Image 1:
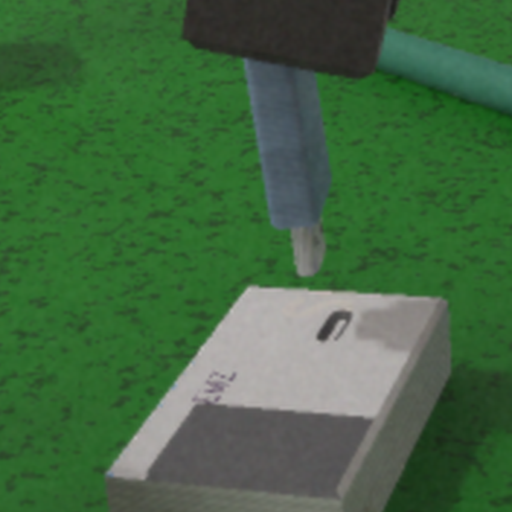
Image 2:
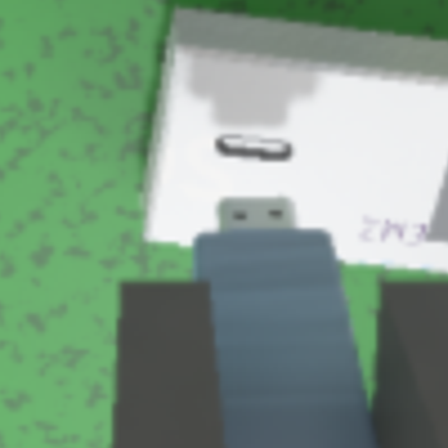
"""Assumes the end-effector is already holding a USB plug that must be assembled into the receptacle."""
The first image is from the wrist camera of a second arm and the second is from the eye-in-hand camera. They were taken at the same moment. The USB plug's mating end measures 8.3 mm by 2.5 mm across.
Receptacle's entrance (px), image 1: (335, 325)
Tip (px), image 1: (312, 262)
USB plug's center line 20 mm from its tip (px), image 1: (285, 96)
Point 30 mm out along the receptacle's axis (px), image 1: (317, 74)
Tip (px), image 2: (254, 204)
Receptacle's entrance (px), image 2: (254, 148)
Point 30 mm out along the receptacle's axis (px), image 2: (281, 322)
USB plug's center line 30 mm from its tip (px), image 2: (287, 417)
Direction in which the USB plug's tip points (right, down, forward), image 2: [-0.04, -0.60, 0.80]
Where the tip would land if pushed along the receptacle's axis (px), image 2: (248, 165)
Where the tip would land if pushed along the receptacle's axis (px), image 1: (316, 323)
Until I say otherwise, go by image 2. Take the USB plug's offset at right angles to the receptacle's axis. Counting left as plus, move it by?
-0.8 mm
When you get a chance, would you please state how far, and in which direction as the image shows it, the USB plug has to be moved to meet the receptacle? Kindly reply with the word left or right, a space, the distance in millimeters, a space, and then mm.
right 0.8 mm
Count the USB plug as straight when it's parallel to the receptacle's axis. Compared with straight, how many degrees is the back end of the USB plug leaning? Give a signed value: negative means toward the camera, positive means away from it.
+5°
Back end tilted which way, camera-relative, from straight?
Away from the camera.
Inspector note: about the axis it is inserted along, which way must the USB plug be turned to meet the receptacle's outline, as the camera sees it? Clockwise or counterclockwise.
clockwise
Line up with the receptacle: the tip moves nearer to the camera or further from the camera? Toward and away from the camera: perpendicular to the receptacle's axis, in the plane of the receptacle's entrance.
Nearer
